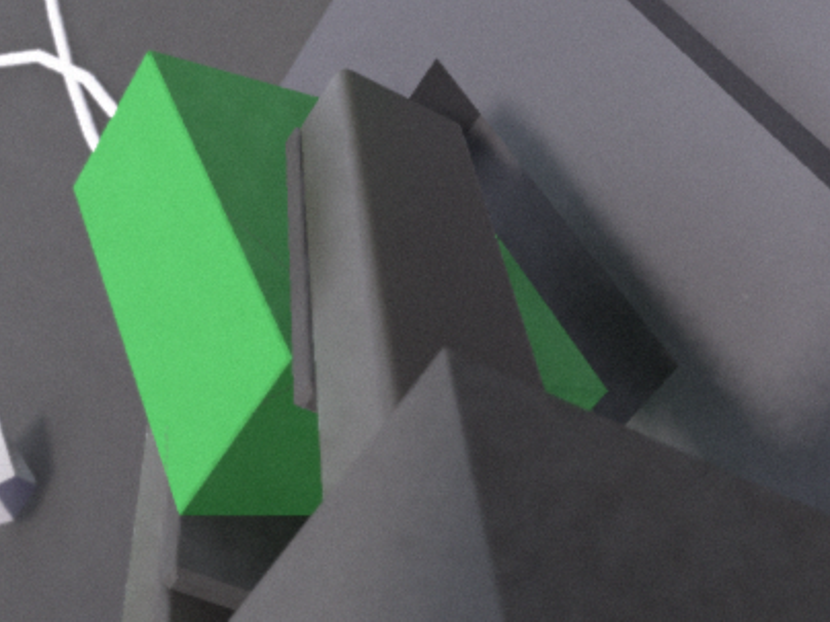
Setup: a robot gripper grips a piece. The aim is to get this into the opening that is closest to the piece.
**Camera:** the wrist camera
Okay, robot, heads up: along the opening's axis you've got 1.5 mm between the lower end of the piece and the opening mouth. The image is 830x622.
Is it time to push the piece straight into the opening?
Yes. It's lined up and straight, so push it straight in.
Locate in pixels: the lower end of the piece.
(455, 303)
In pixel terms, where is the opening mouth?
(468, 280)
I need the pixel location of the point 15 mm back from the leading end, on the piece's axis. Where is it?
(318, 281)
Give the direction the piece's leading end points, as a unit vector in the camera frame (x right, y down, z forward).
[0.79, 0.21, 0.58]
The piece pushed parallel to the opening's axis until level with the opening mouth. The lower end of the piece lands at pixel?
(467, 305)
